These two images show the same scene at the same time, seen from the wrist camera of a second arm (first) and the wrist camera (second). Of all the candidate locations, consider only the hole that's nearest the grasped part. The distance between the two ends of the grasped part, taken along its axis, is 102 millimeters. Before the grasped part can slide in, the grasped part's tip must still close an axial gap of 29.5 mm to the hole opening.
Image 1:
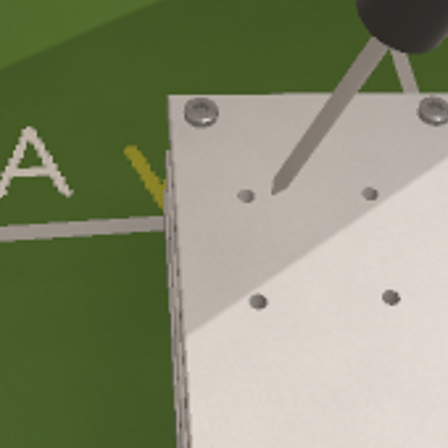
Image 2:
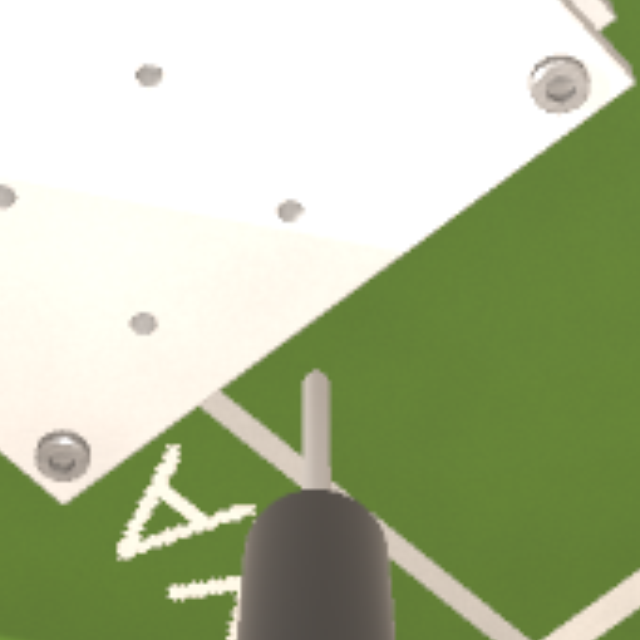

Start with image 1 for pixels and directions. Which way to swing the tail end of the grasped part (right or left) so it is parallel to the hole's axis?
Left

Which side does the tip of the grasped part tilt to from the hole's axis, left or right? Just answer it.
Left

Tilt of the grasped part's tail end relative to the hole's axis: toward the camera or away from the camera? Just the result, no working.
Toward

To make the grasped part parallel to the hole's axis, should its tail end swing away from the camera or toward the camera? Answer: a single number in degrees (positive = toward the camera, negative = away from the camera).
-8.2

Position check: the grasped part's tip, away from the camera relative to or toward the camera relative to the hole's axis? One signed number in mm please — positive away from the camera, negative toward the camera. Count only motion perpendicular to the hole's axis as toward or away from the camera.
-2.8

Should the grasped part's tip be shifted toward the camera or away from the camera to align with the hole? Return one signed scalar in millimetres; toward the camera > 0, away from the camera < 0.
-2.8
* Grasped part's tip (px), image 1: [272, 194]
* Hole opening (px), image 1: [258, 301]
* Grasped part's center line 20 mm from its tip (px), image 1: [328, 116]
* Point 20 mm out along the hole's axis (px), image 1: [270, 222]
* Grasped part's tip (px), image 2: [316, 371]
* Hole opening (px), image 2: [290, 211]
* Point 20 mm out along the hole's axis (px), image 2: [288, 320]
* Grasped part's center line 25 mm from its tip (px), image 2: [316, 474]
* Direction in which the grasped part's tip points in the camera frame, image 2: [0.00, -0.19, 0.98]
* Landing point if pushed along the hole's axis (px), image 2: [316, 203]
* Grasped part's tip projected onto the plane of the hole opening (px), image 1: [253, 316]

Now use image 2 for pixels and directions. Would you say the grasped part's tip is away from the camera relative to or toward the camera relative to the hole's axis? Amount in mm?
1.0 mm toward
